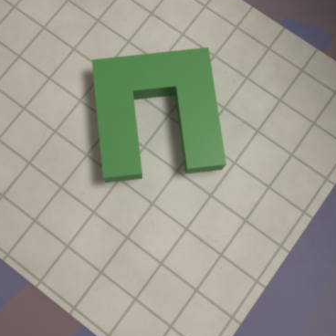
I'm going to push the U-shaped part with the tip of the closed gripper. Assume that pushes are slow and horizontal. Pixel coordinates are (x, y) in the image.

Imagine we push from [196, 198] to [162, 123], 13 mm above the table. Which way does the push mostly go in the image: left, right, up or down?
up

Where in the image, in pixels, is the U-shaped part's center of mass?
[156, 108]

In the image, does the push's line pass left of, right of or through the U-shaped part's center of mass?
Through it

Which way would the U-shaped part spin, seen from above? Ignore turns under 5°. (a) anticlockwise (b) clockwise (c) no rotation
c
